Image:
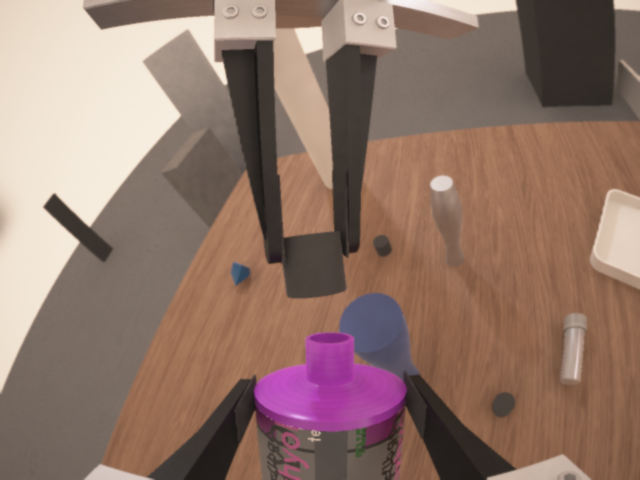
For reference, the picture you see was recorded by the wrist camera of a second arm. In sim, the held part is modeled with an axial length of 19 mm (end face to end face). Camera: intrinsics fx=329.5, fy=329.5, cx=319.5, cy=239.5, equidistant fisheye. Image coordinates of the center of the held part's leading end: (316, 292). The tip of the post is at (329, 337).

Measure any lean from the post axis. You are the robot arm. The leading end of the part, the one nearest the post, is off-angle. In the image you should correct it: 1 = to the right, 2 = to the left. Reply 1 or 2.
2
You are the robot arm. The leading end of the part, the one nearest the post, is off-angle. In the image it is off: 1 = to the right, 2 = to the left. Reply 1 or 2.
1
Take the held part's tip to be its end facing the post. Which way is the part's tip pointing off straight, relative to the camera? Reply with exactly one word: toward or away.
away
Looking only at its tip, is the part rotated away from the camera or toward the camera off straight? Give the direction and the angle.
Away from the camera, 2°
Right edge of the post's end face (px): (354, 337)
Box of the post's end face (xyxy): [305, 332, 354, 344]
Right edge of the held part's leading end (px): (346, 289)
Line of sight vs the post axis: 76°
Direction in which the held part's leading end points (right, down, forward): [0.12, 0.99, -0.02]
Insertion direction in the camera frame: [0.01, 1.00, -0.05]
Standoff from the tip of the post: 15.5 mm
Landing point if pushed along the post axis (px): (317, 338)
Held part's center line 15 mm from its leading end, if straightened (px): (316, 247)
